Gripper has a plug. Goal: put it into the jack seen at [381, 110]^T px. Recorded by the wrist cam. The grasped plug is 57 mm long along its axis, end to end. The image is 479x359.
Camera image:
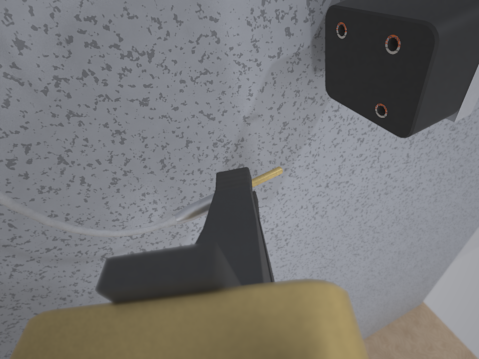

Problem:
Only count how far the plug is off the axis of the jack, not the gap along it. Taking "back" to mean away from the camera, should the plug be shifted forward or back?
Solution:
forward
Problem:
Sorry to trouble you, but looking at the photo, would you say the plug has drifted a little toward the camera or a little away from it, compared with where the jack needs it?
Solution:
away
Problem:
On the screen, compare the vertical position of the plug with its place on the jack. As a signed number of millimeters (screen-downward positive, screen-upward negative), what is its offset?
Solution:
+4.0 mm
